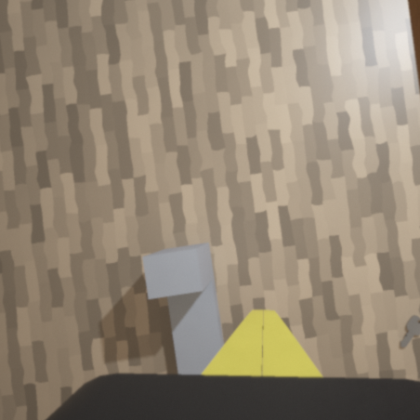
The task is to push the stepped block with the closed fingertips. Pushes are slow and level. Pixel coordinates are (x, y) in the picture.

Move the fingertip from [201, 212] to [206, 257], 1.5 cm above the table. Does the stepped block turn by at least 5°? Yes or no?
Yes
